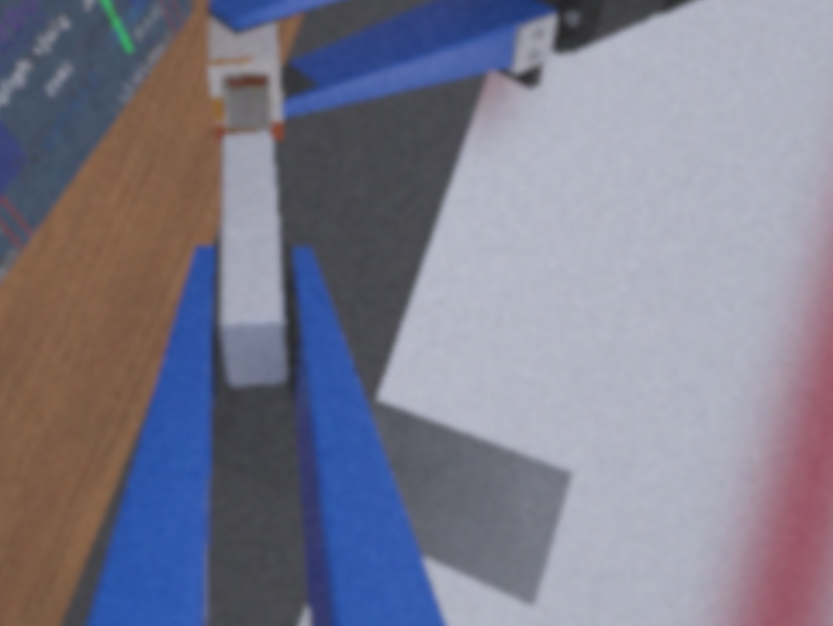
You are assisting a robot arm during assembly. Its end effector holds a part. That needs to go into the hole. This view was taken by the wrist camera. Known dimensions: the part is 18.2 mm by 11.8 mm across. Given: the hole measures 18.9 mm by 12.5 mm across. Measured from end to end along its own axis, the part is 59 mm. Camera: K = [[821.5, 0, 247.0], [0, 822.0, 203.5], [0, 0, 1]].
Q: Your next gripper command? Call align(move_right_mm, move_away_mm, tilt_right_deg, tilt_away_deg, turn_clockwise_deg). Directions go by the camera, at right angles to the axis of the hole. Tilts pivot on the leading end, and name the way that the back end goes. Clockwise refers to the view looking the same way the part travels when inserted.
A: align(-0.1, 0.0, 0, 0, 0)

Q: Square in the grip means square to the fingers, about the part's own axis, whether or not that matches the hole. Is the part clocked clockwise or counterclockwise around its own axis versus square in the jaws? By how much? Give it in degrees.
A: 6° counterclockwise
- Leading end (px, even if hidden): (249, 163)
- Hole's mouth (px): (247, 104)
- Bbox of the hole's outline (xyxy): [220, 71, 272, 135]
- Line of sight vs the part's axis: 36°
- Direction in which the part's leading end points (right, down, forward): [-0.01, -0.63, 0.77]
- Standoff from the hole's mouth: 26.2 mm
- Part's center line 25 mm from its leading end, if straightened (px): (251, 231)
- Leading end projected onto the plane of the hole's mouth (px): (247, 104)
